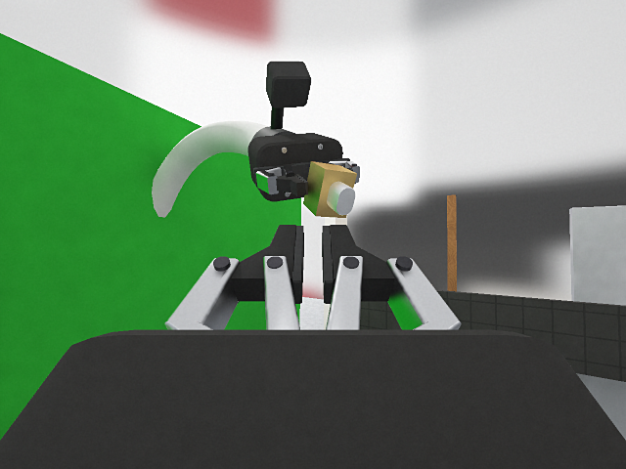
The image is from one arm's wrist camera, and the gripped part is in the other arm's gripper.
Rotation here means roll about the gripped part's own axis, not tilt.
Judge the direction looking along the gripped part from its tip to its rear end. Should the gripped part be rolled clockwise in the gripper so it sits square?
No
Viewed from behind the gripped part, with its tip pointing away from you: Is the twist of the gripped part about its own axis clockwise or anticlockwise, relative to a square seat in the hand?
Anticlockwise
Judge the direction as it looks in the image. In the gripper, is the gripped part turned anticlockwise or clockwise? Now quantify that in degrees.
13° clockwise
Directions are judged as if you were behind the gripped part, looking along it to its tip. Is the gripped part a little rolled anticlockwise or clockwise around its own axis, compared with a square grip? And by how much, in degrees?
13° anticlockwise
